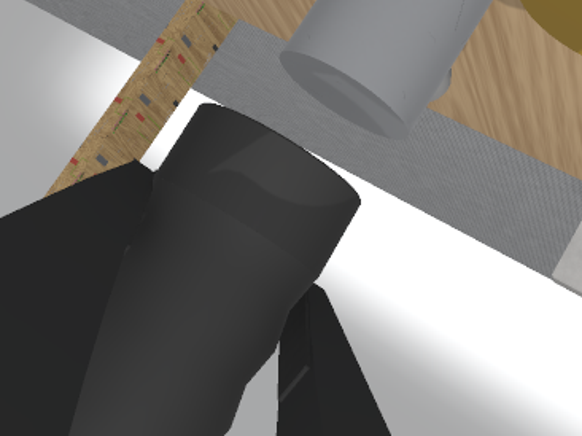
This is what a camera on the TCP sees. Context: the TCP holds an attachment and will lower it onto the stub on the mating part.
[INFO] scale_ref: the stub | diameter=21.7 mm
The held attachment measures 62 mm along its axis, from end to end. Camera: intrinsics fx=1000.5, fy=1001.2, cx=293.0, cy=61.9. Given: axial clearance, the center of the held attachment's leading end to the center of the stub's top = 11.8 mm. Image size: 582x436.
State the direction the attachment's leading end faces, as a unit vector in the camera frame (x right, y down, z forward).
[0.51, -0.82, 0.25]
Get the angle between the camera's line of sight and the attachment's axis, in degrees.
80
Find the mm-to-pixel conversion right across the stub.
7.0
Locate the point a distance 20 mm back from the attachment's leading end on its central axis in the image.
(204,278)
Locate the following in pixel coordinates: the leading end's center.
(280,153)
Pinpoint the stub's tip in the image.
(342,96)
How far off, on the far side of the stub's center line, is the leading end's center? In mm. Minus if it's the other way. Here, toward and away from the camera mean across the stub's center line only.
0.7
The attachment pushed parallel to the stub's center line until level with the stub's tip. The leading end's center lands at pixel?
(324,86)
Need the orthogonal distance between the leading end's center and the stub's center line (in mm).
3.0
